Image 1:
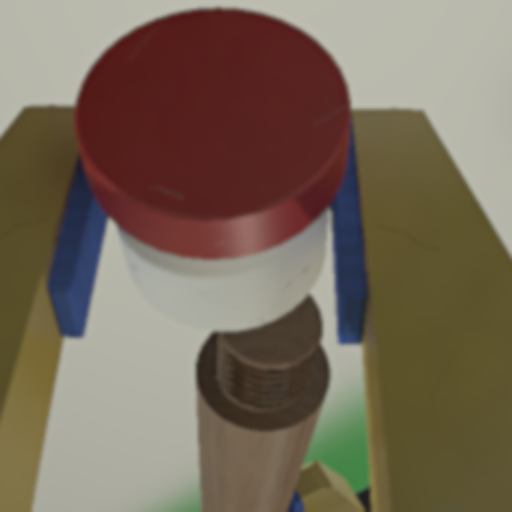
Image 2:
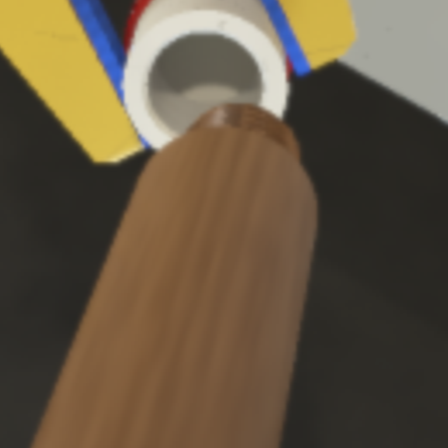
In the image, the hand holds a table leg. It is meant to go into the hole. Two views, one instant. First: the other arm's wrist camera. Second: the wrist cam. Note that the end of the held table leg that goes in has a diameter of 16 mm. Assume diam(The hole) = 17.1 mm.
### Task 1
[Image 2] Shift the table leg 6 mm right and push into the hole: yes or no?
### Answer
No. That move goes the wrong way. Tilt the table leg's tail end 5 degrees right, pivoting on its leading end. Shift the table leg 6 mm left. Then guide it straight in.
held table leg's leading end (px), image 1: (270,319)
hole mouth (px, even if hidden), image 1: (225,241)
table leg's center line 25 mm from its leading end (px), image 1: (260,389)
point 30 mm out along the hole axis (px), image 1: (236,344)
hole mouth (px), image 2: (204,88)
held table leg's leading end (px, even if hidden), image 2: (240,157)
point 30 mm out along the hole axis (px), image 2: (197,167)
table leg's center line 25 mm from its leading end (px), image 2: (218,238)
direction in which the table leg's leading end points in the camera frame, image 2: [0.13, -0.42, 0.90]
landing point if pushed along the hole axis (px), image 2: (242,89)
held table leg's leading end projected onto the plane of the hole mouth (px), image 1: (267,224)
